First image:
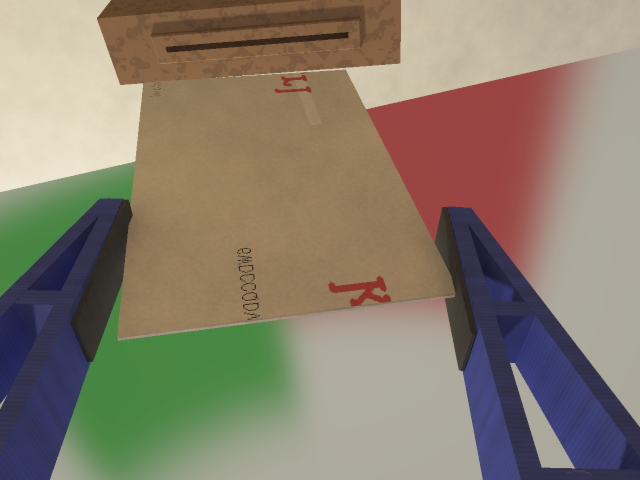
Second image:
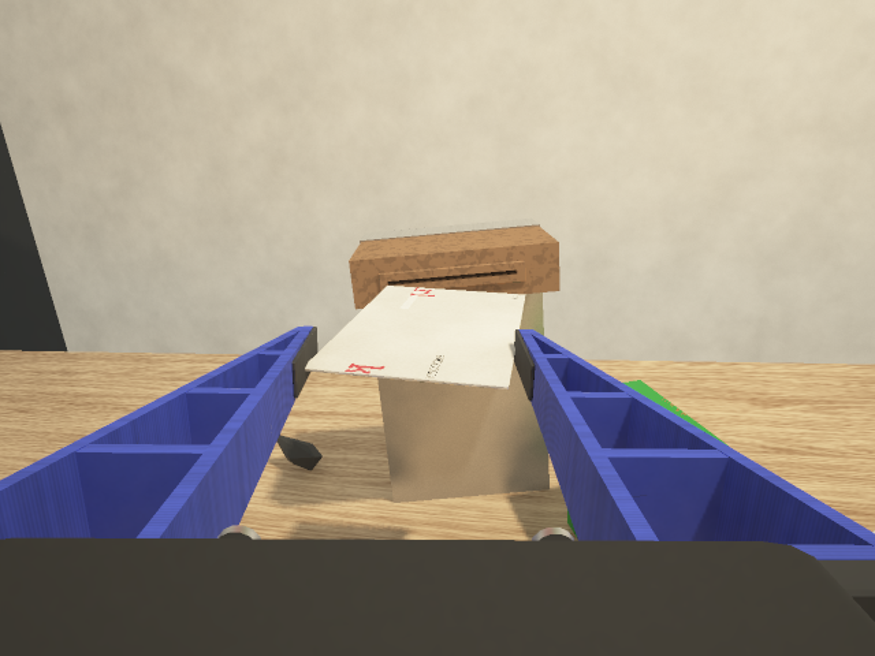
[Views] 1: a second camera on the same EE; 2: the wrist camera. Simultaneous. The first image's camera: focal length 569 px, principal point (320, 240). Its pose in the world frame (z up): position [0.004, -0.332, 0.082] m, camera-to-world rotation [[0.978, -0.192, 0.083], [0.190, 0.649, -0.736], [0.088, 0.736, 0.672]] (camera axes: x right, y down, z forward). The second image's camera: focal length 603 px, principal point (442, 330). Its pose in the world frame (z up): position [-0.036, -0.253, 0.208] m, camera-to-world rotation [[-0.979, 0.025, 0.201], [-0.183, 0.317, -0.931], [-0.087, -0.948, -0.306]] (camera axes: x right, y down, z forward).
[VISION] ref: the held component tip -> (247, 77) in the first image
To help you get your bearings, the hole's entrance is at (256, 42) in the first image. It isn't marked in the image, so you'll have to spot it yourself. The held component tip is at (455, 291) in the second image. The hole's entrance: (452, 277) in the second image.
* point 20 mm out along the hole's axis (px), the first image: (249, 73)
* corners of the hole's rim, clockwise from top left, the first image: (167, 46), (346, 32), (346, 38), (168, 52)
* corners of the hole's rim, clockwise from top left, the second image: (388, 281), (515, 270), (516, 274), (389, 285)
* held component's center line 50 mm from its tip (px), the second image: (430, 332)
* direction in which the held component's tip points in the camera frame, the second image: [0.18, -0.32, 0.93]
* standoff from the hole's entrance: 22.4 mm
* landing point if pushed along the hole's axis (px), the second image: (453, 278)
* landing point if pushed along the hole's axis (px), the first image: (255, 42)
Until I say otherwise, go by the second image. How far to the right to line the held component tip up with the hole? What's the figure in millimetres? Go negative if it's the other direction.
-0.3
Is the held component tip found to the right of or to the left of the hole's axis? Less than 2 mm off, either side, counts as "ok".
ok
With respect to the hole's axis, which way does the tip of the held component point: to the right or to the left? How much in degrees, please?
right, 11 deg
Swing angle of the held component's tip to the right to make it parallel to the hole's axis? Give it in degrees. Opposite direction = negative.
-11
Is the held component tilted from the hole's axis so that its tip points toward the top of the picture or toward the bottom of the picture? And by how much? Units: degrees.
up, 1 deg
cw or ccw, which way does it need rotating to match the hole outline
ccw
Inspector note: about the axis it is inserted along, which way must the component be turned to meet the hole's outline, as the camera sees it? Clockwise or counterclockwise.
counterclockwise
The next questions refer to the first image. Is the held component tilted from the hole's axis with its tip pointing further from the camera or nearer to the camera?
further
